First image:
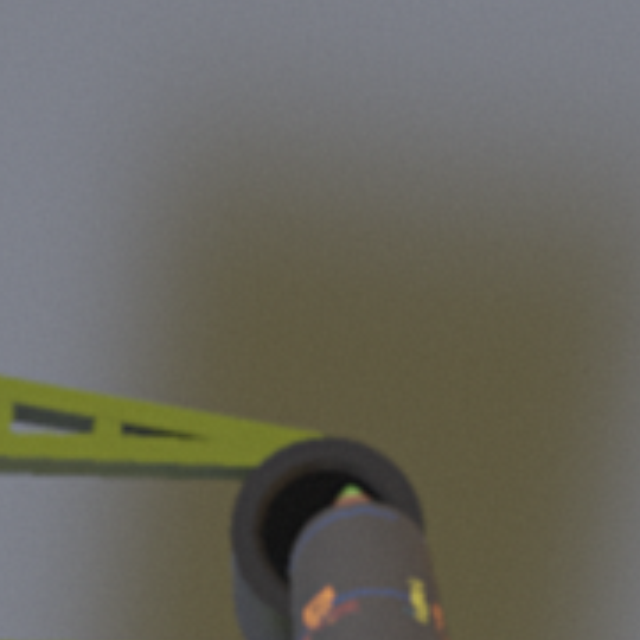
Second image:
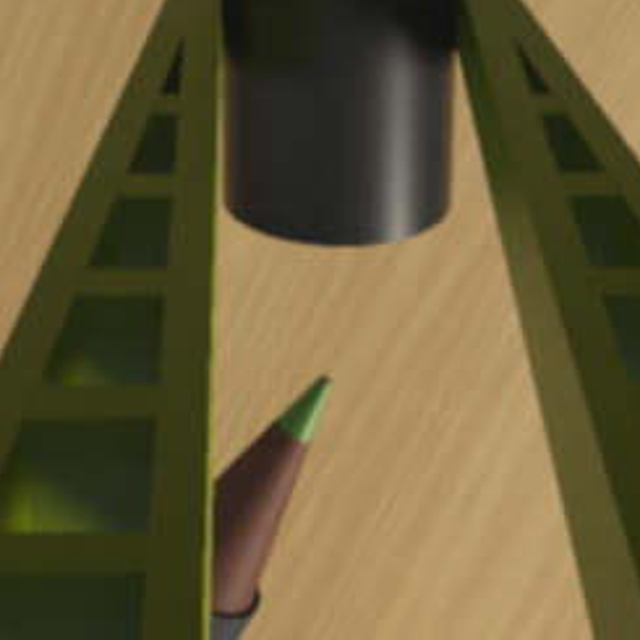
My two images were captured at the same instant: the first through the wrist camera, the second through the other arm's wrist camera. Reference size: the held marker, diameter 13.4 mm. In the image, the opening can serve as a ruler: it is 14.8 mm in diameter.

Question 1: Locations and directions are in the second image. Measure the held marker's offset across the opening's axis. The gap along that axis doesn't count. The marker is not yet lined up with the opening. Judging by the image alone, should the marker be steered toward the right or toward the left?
Toward the right
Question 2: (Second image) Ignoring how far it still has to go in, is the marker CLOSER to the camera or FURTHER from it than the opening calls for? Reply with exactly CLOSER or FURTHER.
FURTHER
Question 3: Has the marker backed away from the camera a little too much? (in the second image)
Yes
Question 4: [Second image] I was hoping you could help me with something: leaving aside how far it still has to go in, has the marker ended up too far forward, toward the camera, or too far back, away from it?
back
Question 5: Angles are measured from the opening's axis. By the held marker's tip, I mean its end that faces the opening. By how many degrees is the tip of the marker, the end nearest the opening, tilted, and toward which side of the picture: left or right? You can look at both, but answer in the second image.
29.5° to the right
